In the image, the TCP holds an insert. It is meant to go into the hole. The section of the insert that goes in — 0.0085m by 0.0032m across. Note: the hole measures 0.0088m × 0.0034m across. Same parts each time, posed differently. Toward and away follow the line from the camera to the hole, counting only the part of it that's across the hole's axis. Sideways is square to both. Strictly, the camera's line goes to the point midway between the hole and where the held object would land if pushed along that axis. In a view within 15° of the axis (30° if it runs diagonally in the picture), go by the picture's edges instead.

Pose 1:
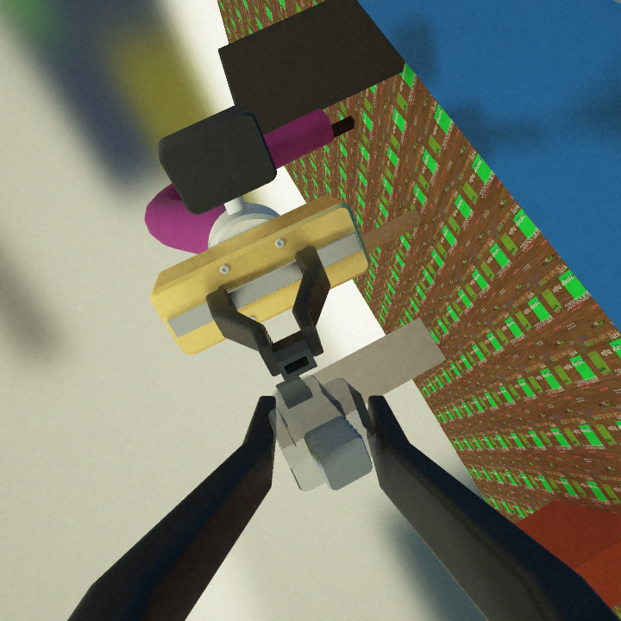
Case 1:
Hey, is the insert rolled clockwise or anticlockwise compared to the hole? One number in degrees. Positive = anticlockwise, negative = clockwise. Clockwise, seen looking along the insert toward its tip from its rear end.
-4
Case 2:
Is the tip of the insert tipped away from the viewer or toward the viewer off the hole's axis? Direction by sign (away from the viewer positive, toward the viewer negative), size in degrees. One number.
1
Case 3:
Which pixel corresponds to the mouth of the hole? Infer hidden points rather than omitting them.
(297, 365)
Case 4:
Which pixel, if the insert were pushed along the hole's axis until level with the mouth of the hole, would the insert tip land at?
(284, 370)
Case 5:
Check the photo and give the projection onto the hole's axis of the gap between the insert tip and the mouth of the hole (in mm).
12.3

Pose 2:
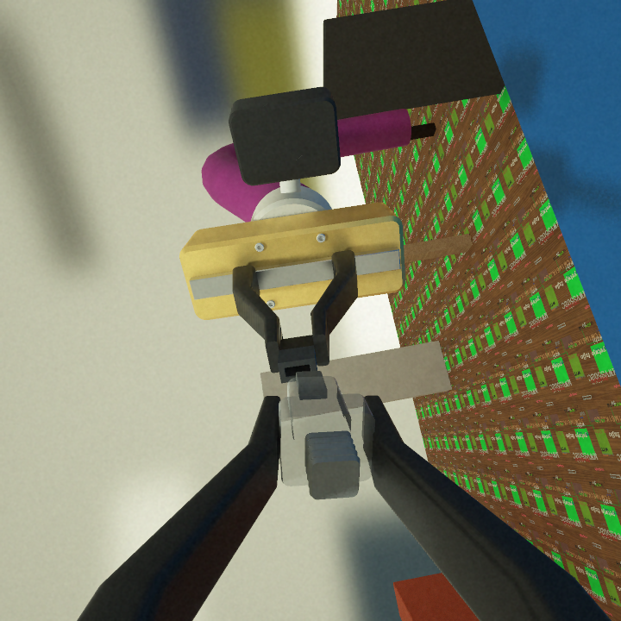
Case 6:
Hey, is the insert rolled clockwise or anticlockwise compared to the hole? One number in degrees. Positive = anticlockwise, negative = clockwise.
-9
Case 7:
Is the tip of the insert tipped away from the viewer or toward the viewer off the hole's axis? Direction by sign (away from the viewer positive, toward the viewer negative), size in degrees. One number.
0
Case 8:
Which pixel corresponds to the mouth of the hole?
(297, 370)
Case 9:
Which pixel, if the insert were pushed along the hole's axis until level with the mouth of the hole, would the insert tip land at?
(308, 366)
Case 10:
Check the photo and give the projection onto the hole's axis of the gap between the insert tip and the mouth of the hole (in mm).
6.9

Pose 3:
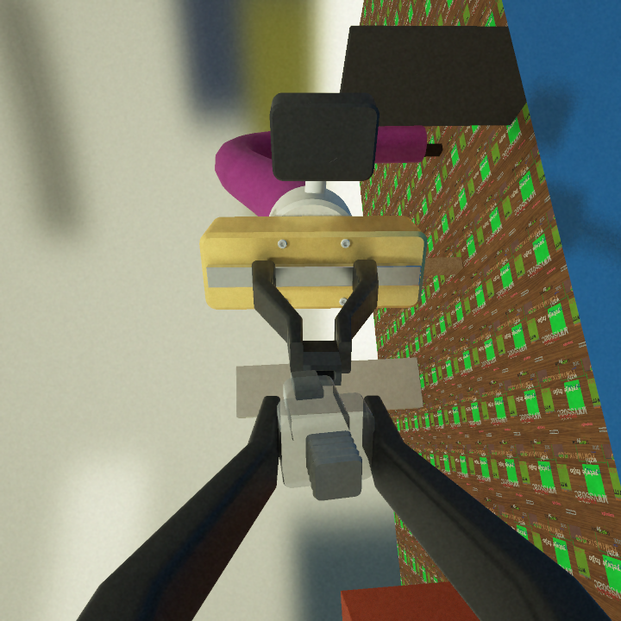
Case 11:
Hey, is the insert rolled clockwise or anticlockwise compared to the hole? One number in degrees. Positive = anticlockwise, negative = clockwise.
1
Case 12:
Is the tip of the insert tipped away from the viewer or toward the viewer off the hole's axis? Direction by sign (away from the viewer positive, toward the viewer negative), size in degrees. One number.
0
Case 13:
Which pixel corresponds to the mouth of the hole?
(322, 375)
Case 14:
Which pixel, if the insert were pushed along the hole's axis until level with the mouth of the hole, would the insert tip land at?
(303, 370)
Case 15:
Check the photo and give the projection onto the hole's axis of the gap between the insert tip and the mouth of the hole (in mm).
4.0

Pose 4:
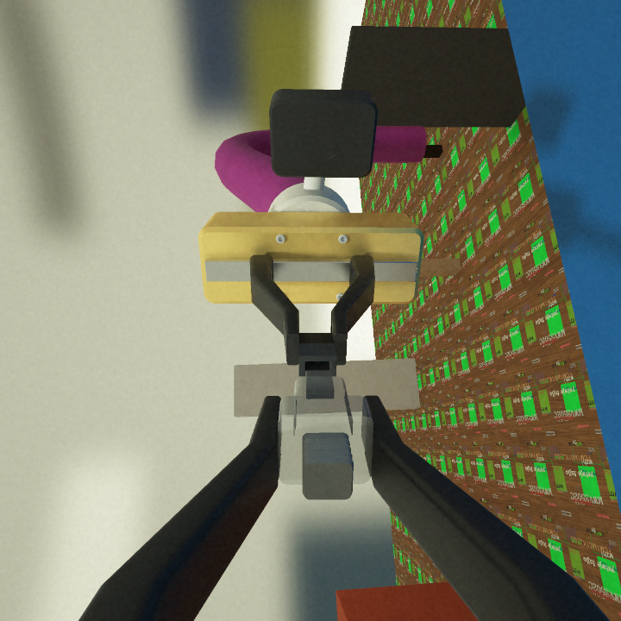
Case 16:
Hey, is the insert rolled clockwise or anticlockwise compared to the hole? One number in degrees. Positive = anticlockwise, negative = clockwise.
0
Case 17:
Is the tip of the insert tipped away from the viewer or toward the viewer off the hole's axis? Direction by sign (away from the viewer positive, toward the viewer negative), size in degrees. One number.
0
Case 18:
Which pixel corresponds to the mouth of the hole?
(317, 366)
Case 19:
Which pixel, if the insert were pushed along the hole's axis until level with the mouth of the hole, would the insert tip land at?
(317, 366)
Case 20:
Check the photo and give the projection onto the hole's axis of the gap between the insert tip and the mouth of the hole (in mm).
6.9

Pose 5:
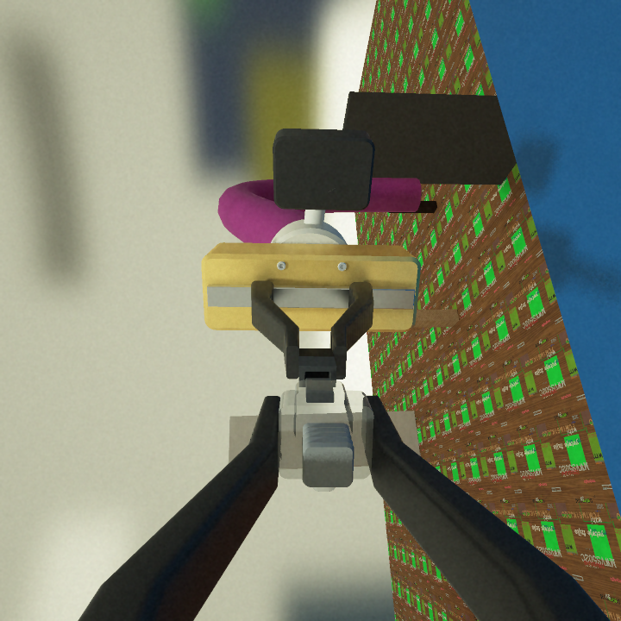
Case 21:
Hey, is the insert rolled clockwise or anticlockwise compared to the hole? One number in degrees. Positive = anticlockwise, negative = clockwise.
0
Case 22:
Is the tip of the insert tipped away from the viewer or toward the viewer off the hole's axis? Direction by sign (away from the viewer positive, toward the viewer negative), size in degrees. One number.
0
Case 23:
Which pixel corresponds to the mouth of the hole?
(317, 376)
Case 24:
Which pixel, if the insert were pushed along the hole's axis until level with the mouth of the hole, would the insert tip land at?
(317, 376)
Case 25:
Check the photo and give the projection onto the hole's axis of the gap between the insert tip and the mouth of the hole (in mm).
6.1

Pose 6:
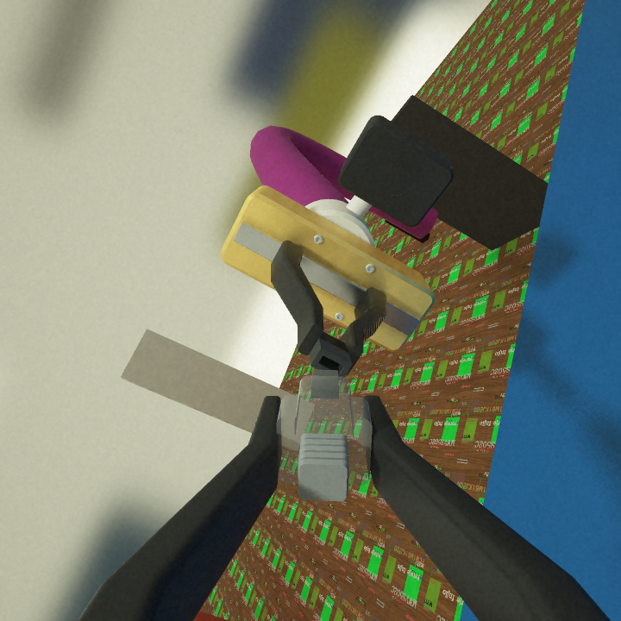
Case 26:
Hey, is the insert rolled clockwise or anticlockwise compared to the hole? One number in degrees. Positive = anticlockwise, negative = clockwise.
29
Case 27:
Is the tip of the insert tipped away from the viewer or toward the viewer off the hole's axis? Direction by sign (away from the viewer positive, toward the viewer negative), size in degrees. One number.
-2
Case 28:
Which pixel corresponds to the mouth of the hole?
(331, 365)
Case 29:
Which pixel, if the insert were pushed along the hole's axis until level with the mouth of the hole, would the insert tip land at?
(322, 360)
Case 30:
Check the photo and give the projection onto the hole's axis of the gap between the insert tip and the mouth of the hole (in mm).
12.3

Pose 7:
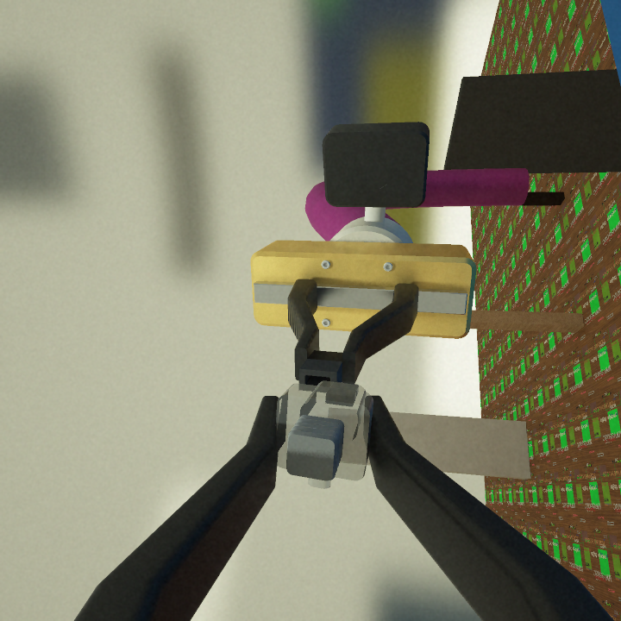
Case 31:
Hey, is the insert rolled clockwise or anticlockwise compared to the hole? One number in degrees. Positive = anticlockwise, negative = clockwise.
-2
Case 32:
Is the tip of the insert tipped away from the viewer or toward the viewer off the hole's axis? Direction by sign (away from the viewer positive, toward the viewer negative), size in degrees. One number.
4
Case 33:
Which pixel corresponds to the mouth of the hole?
(317, 381)
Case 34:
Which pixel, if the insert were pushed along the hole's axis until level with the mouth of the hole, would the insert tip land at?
(346, 386)
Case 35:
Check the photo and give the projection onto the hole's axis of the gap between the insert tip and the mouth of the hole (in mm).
1.0

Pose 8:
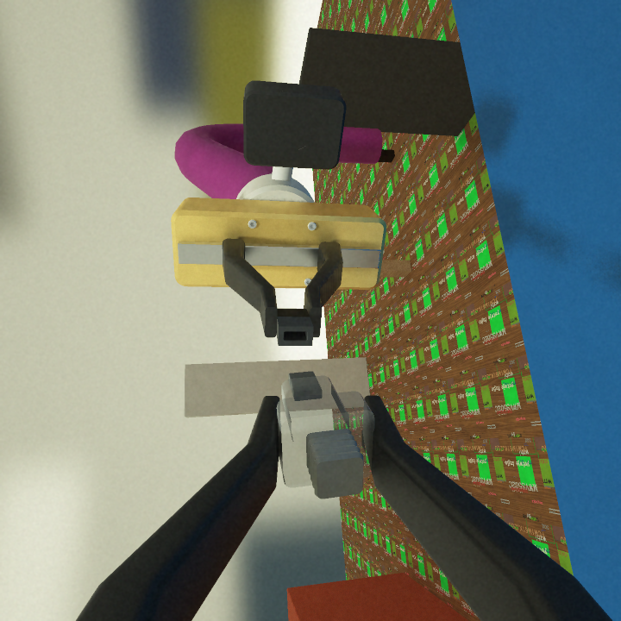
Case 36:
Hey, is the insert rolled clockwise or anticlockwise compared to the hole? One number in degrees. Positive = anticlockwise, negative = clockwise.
4
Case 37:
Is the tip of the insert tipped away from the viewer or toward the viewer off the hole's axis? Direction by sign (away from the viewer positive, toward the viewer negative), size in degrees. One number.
0
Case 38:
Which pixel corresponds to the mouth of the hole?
(295, 336)
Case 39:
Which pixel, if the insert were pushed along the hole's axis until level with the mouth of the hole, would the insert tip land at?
(295, 351)
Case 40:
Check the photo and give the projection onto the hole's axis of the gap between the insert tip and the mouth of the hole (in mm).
22.0
